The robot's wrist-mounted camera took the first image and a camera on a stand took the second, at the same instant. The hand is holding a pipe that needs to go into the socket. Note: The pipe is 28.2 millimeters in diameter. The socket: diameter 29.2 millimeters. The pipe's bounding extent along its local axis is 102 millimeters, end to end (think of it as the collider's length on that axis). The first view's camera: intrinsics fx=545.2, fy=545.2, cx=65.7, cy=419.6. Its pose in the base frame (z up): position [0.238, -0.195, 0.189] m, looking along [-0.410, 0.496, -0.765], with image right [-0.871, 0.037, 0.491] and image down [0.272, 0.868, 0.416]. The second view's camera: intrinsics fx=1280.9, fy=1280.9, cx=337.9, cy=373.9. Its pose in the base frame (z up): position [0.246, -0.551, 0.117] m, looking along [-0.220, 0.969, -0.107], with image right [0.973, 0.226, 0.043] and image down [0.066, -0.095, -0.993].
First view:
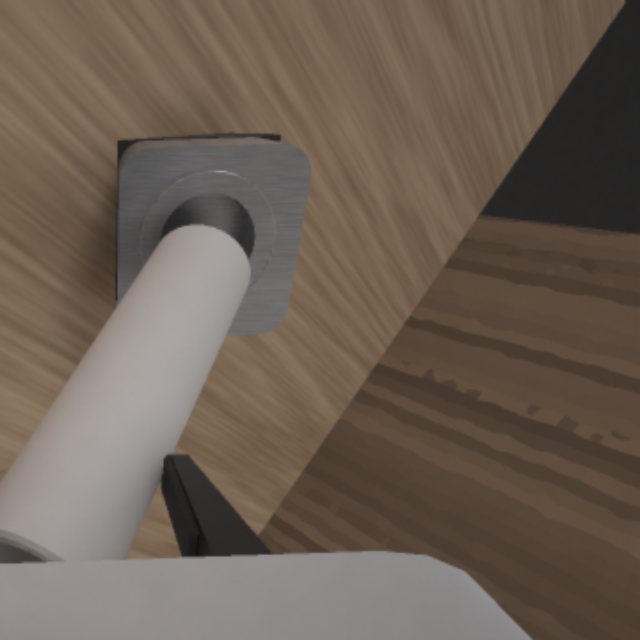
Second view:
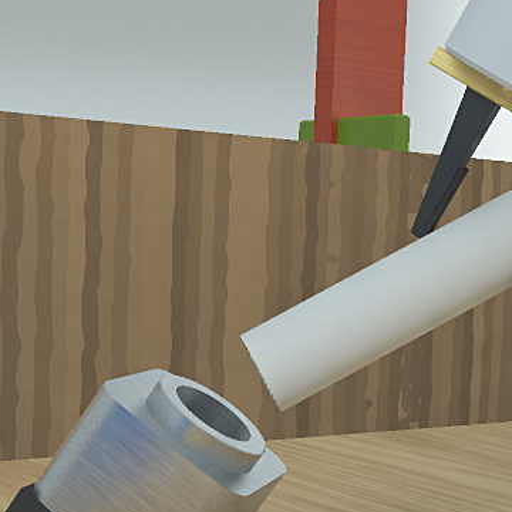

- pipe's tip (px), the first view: (200, 270)
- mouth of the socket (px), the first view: (206, 243)
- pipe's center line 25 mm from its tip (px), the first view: (170, 323)
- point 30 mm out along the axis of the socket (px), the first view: (223, 267)
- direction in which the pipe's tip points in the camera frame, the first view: [0.44, -0.70, 0.56]
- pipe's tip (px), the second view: (260, 373)
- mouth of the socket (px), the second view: (214, 413)
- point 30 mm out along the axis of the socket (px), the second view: (266, 340)
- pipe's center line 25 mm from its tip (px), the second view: (328, 337)
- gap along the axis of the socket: 19.2 mm
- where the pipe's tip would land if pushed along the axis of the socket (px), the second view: (227, 419)
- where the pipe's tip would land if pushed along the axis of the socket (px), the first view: (191, 255)
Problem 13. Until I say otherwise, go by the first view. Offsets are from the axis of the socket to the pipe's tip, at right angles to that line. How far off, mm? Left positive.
4.1 mm
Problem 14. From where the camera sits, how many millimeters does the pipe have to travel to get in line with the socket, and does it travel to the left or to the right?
4.1 mm, to the right
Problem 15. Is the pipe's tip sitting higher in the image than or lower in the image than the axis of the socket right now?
lower
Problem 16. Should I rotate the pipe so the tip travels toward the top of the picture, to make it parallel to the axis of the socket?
no
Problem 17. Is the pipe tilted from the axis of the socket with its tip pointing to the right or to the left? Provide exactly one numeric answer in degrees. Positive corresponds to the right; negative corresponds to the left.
22
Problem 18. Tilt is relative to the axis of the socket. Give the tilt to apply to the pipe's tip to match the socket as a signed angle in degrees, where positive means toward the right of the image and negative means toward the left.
-22°
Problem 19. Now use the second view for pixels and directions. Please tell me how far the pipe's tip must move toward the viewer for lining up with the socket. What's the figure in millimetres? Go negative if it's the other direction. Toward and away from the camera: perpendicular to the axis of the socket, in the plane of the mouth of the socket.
2.8
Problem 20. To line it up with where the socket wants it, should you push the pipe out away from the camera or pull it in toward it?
Pull in
